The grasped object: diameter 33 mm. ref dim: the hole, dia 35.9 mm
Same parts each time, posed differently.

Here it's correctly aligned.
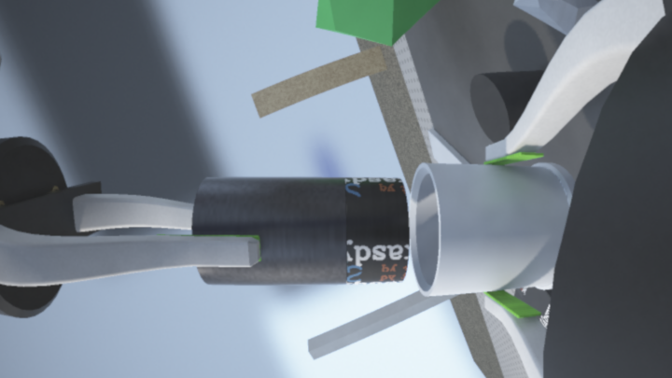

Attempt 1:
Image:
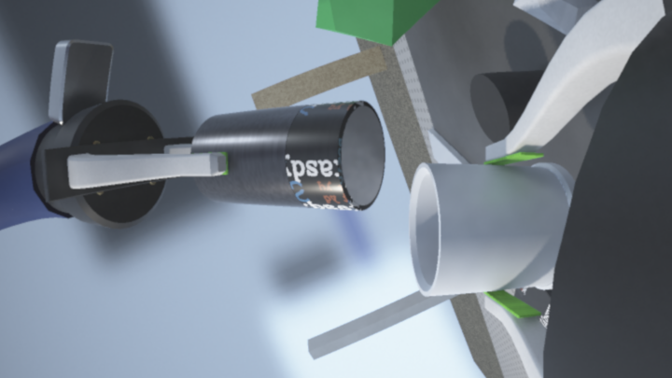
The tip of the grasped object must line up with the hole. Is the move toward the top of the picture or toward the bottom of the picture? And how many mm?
22.8 mm down

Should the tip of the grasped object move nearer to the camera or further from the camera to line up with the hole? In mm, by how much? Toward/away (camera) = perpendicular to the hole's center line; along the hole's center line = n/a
4.6 mm further

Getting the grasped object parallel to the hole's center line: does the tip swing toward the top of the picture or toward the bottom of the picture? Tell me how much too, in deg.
2° up

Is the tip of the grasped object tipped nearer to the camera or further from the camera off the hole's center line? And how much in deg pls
30° nearer

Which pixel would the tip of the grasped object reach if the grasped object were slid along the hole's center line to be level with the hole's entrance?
[425, 156]

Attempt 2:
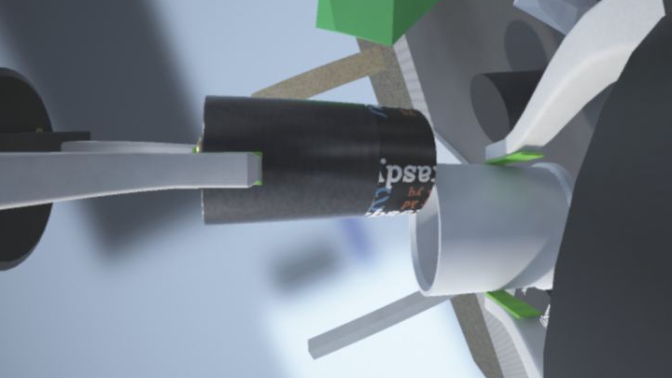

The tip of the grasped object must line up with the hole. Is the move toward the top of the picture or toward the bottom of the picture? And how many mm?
21.5 mm down

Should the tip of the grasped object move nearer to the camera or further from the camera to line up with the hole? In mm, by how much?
2.5 mm further

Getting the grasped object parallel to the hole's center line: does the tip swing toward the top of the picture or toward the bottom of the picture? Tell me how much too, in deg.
2° down

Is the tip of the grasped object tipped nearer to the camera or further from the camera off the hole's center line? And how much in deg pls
18° further

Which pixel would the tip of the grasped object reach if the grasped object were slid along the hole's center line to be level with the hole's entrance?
[424, 161]

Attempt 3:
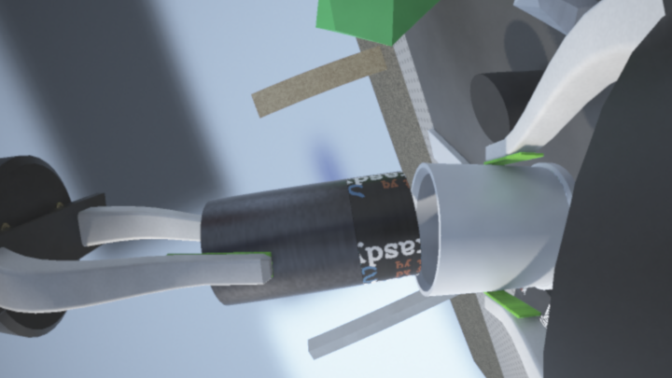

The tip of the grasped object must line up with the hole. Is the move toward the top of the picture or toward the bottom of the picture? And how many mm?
2.1 mm down

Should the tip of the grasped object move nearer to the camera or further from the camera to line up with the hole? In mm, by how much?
1.4 mm further

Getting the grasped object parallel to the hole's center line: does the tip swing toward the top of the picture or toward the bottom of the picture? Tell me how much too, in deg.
8° down

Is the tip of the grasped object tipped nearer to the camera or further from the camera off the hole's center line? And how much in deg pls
2° nearer

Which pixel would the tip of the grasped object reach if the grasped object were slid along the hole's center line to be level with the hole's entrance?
[422, 222]

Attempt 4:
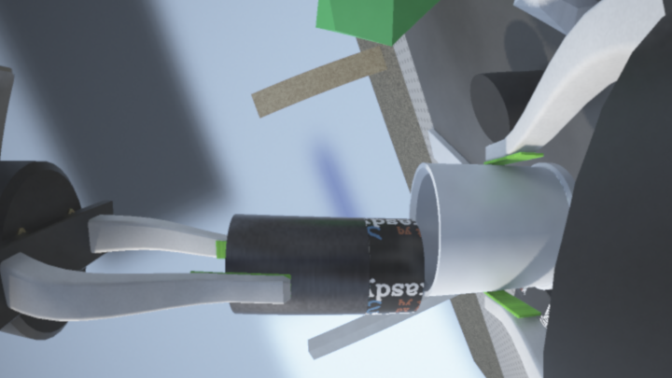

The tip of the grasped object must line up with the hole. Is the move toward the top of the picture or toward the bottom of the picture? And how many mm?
11.9 mm up

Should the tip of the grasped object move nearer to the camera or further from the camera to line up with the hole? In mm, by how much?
12.9 mm nearer

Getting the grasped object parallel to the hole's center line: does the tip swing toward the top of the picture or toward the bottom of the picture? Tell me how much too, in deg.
2° up

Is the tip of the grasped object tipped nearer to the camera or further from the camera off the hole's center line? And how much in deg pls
3° further

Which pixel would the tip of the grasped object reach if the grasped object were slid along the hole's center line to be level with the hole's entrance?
[414, 265]

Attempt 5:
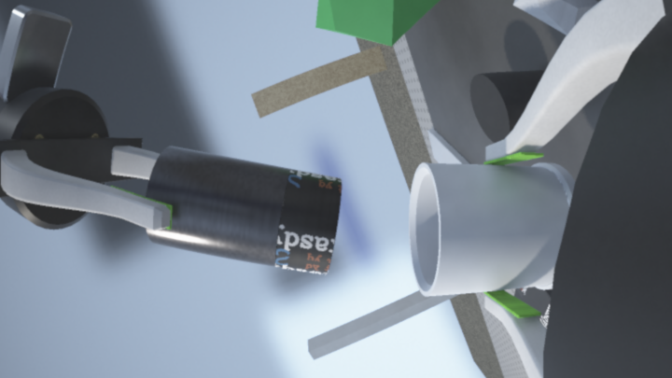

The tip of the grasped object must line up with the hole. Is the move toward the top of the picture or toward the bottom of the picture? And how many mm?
1.5 mm down

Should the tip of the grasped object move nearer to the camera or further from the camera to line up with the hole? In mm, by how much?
12.3 mm nearer

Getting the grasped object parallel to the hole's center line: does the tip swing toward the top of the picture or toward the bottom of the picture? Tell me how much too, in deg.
10° up

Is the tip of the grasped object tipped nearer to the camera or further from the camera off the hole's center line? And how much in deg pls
5° further

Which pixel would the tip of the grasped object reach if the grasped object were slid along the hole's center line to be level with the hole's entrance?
[413, 225]

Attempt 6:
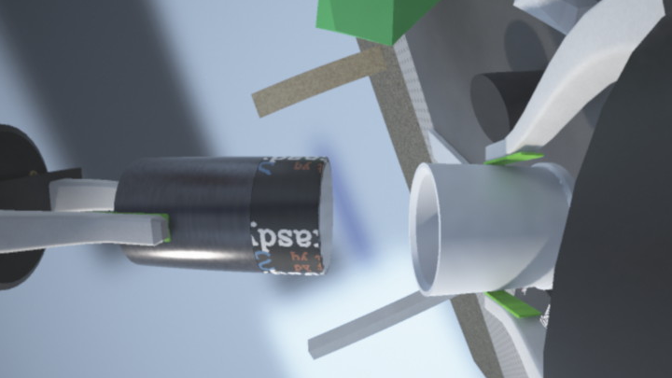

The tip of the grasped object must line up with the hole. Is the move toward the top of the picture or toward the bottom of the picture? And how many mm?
4.5 mm down

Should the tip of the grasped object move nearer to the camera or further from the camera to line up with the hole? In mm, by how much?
10.7 mm further

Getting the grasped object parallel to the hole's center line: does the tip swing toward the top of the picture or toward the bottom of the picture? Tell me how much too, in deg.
1° up

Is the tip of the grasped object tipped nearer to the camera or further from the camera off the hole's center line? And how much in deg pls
7° nearer

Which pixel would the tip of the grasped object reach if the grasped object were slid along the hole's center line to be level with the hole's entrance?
[430, 214]

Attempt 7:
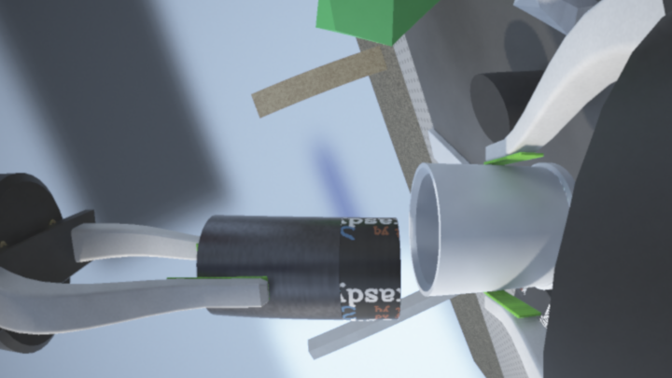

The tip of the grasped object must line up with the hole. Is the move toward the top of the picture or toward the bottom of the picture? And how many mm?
12.3 mm up

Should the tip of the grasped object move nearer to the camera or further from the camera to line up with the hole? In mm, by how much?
3.2 mm nearer

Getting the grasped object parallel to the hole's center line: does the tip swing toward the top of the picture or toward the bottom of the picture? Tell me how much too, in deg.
2° up

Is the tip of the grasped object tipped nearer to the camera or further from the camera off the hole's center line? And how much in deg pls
5° nearer

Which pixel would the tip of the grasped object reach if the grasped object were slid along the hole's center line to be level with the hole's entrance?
[421, 267]
